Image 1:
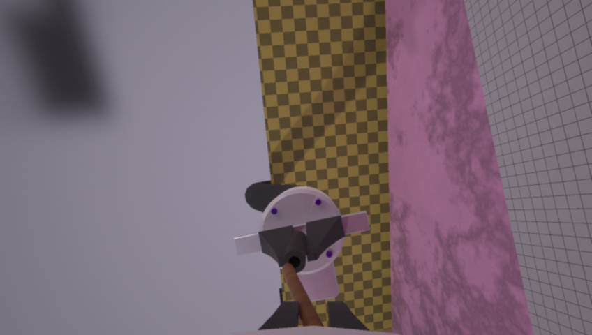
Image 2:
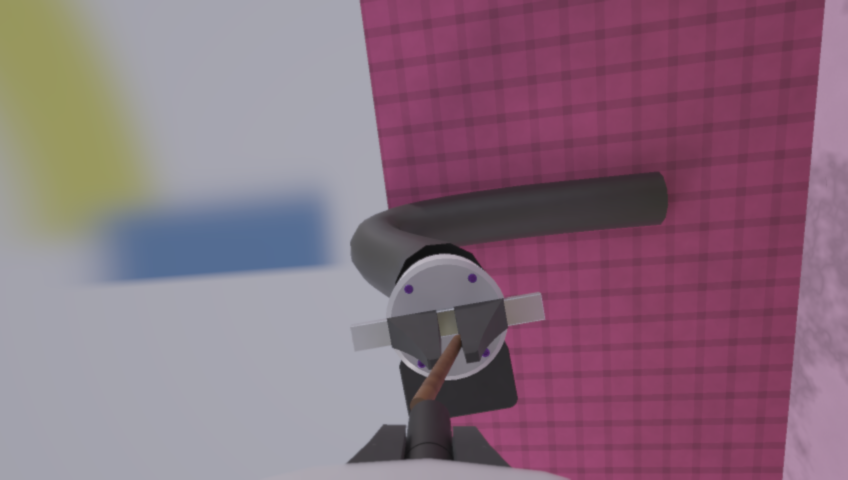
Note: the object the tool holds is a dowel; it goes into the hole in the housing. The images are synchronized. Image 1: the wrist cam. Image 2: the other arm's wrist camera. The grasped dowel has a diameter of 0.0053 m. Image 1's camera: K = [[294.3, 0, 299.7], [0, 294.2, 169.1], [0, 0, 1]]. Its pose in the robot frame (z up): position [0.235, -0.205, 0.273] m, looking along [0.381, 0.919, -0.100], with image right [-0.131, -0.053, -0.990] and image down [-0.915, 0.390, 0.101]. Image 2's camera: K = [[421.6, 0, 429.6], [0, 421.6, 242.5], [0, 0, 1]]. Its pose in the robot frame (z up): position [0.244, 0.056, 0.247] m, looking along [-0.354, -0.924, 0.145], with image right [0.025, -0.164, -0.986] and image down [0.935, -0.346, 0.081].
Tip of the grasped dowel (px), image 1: (287, 269)
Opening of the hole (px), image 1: (294, 262)
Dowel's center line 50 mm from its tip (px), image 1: (312, 324)
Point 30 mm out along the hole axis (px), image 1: (289, 286)
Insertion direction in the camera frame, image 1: [0.04, 0.01, 1.00]
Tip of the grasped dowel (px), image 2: (419, 406)
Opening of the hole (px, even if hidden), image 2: (429, 420)
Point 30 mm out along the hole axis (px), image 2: (430, 380)
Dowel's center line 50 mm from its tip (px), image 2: (451, 352)
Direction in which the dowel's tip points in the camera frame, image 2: [-0.22, 0.04, -0.97]
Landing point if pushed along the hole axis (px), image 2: (418, 417)
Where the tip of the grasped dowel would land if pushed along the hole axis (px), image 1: (288, 264)
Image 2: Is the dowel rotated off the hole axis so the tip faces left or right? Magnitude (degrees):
Left, 12 deg
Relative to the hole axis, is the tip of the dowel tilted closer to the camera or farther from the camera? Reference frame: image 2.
Farther
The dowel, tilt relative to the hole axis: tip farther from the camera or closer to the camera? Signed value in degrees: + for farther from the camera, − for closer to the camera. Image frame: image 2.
2
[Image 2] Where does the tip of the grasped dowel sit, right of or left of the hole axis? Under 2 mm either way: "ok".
Left
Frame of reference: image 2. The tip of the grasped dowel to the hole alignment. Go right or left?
Right
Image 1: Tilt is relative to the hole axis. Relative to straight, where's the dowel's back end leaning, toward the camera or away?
It's leaning toward the camera.
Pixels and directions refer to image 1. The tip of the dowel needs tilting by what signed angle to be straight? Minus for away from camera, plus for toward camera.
+3°
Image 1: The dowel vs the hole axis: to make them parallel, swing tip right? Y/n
Yes
